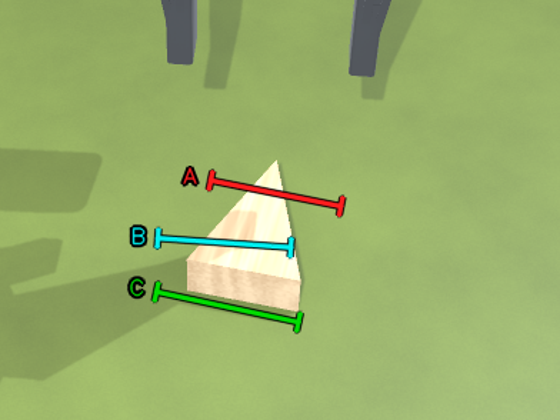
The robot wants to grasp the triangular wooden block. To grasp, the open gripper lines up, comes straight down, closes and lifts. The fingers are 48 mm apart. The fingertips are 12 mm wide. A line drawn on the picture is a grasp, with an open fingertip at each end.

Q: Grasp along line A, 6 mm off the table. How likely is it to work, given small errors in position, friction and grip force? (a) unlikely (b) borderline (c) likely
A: c
